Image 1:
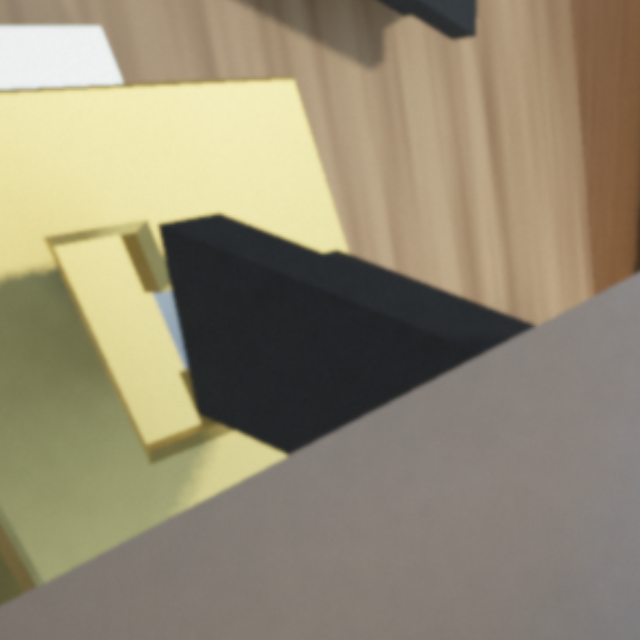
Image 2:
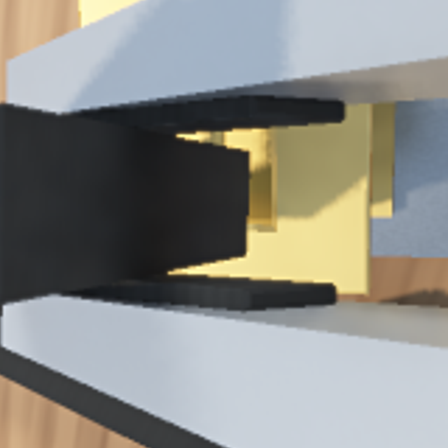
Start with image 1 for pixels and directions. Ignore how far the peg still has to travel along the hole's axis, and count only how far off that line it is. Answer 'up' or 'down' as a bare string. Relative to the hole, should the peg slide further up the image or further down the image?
down
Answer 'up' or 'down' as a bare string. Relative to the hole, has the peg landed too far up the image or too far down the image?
up
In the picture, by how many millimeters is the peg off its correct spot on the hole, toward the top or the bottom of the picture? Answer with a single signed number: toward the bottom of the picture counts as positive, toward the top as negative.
-2.6 mm
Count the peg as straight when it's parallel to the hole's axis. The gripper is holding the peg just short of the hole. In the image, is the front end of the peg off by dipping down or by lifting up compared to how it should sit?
up
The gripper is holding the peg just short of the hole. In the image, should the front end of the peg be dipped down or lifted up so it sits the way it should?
down
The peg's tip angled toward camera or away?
toward
